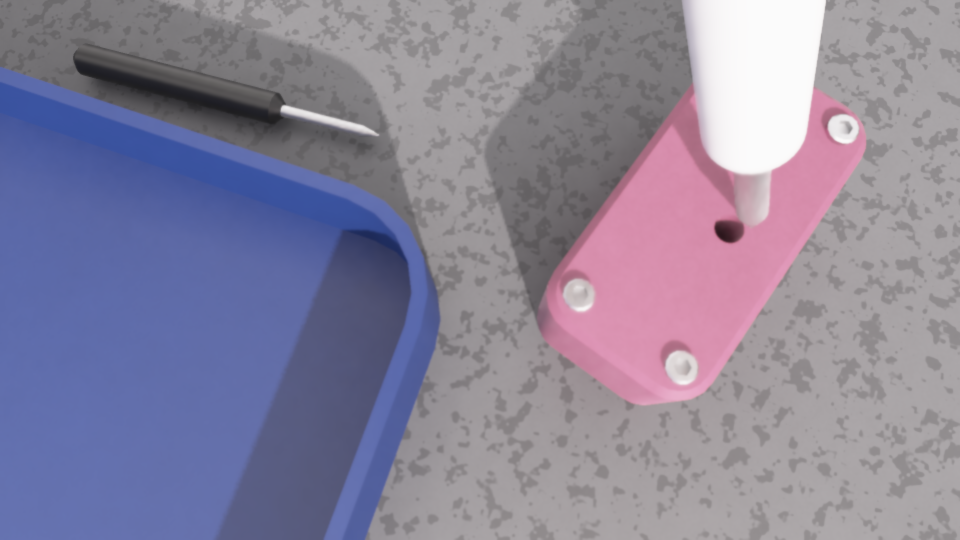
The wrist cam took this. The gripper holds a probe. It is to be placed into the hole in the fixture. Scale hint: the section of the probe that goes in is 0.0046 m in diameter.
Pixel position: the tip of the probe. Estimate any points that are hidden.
(751, 226)
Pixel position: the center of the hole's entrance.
(729, 228)
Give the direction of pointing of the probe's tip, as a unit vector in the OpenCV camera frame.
[0.35, 0.30, 0.89]
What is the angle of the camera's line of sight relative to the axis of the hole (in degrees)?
24
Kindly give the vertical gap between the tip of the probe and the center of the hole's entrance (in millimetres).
2
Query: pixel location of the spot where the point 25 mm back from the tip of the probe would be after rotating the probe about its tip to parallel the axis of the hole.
(826, 169)
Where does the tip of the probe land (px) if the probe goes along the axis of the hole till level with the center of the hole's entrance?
(748, 229)
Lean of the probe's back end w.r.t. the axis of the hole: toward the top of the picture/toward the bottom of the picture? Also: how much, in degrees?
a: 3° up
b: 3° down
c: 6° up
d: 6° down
c
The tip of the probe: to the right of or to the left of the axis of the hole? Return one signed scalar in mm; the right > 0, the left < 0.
3
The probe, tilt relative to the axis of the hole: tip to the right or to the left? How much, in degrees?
19° right
